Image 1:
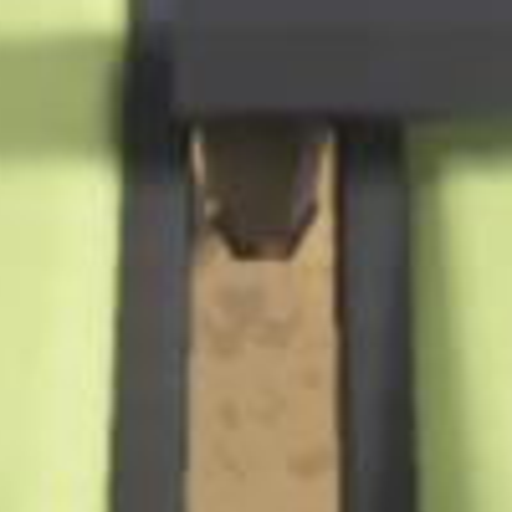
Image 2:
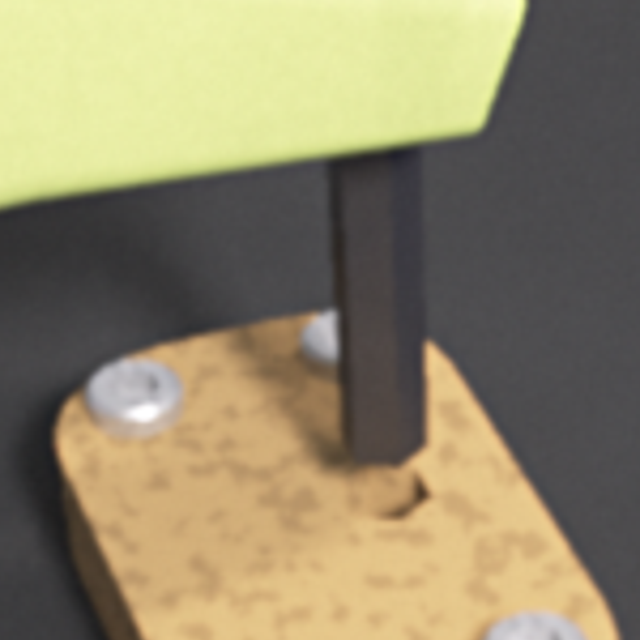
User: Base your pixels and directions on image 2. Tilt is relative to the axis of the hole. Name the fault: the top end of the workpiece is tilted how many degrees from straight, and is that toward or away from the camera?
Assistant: 1.7 degrees toward the camera
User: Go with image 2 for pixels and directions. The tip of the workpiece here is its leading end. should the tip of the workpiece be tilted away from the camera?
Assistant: no
